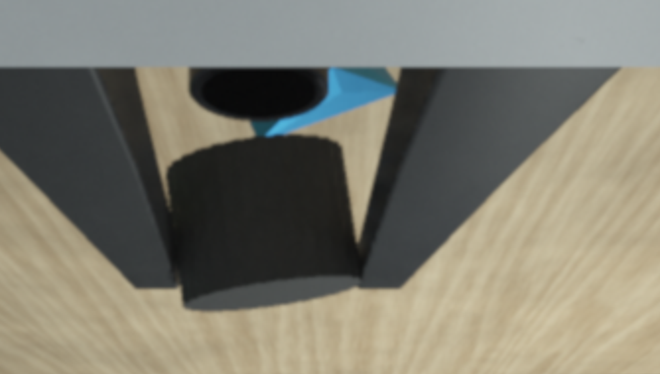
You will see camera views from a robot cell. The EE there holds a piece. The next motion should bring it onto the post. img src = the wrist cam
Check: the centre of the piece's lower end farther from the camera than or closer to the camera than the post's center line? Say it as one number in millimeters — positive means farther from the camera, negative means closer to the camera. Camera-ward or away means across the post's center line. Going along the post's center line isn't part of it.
+7.4

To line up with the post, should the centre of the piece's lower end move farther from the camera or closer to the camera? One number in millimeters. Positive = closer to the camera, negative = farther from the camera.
+7.4

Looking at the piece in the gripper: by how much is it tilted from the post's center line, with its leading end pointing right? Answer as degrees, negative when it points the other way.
-8

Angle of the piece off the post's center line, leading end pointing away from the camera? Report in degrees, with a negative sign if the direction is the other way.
-7

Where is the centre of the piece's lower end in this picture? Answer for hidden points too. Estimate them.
(254, 162)

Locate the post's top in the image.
(258, 93)

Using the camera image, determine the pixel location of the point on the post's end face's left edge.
(190, 92)

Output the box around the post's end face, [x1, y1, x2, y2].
[191, 61, 326, 121]

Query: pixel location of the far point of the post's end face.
(258, 121)

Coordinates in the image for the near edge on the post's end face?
(259, 61)

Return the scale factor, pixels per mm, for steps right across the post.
6.7

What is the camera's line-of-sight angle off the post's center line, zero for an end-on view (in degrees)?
64°

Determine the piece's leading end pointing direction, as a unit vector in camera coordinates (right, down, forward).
[-0.14, -0.98, 0.14]

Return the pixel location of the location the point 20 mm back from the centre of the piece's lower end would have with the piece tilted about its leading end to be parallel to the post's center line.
(253, 287)

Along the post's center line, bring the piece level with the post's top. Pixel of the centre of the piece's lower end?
(254, 114)
